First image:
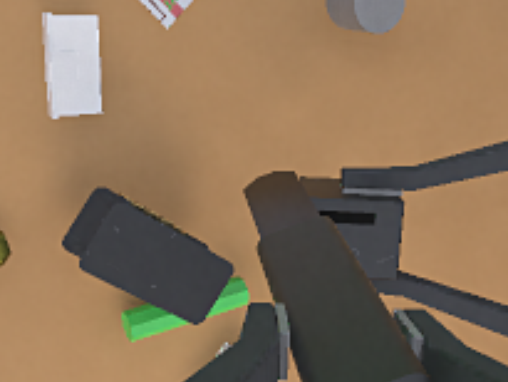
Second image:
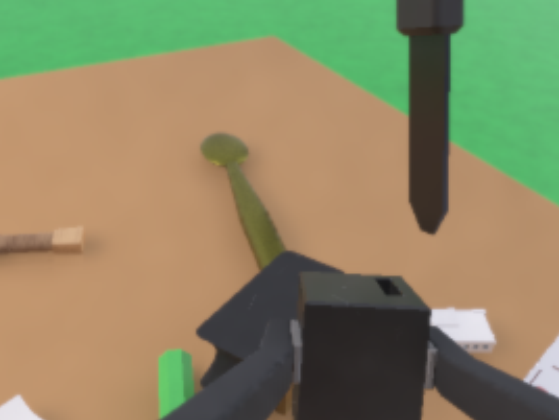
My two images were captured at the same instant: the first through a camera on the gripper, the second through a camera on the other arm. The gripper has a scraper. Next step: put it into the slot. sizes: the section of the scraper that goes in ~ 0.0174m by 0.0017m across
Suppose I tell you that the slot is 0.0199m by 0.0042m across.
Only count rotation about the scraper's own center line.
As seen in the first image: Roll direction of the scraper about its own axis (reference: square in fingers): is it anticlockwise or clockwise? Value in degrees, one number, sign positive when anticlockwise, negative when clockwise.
21
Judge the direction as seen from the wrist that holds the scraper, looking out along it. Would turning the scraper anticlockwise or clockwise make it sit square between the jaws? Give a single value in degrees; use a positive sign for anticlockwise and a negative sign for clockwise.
-21
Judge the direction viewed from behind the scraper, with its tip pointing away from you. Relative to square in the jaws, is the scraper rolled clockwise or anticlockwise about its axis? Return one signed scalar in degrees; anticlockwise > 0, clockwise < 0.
21
